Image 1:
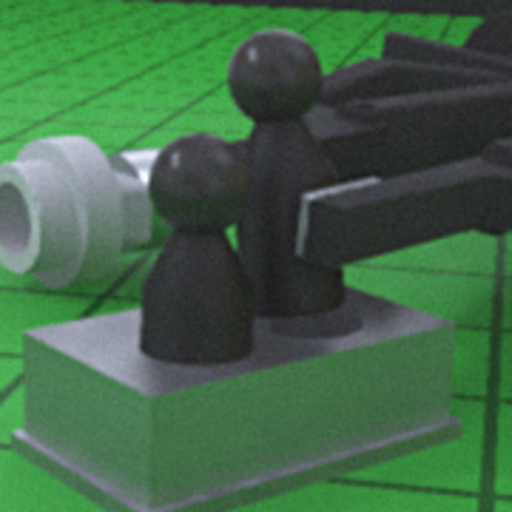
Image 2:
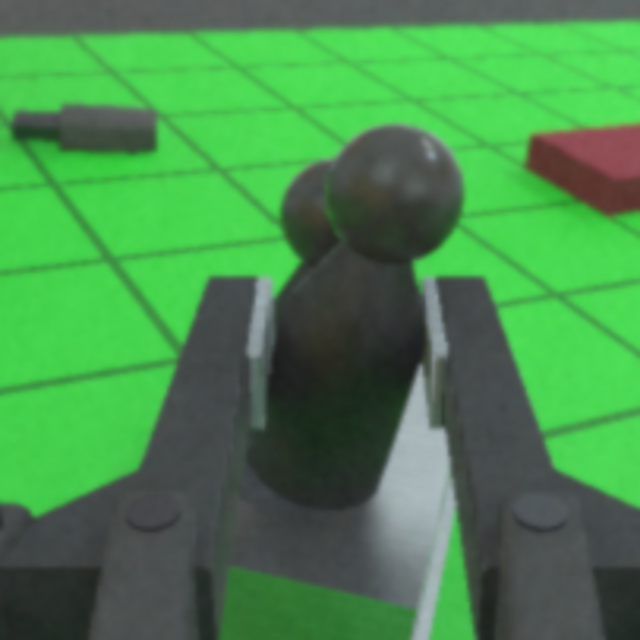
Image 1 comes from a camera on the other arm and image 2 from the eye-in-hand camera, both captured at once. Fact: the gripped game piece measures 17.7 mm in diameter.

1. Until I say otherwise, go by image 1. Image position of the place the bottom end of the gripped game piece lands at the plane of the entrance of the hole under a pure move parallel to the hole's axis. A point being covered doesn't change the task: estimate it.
(293, 313)

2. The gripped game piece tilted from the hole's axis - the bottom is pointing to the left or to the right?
right

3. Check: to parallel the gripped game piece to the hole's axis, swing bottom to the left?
yes

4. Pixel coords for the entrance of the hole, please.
(308, 322)

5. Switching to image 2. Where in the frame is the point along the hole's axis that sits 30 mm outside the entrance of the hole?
(298, 253)

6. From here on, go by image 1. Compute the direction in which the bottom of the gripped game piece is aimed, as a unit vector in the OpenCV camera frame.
[0.09, 0.98, 0.19]

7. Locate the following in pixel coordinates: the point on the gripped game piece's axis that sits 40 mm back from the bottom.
(274, 67)

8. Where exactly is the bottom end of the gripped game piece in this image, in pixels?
(293, 306)

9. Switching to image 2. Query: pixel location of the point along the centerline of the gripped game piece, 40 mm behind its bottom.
(398, 180)

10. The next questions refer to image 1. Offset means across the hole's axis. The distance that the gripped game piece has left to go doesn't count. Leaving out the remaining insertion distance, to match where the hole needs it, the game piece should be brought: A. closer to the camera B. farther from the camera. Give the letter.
A

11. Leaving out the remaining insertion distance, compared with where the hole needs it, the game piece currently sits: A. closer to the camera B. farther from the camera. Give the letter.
B

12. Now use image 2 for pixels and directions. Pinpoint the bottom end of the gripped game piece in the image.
(313, 466)

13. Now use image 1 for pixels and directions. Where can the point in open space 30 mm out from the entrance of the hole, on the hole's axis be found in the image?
(315, 143)

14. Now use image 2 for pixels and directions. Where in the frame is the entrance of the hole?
(277, 464)

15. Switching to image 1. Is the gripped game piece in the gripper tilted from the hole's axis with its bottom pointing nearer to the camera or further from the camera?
nearer

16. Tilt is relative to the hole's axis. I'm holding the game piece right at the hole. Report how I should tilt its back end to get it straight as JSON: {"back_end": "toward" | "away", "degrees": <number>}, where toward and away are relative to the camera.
{"back_end": "toward", "degrees": 5}

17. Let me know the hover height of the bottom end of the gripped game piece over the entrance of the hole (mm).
1.4 mm

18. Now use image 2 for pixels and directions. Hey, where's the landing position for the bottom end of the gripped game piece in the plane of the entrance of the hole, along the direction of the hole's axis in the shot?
(312, 475)

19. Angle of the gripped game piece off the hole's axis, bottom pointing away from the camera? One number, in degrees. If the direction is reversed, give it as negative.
0
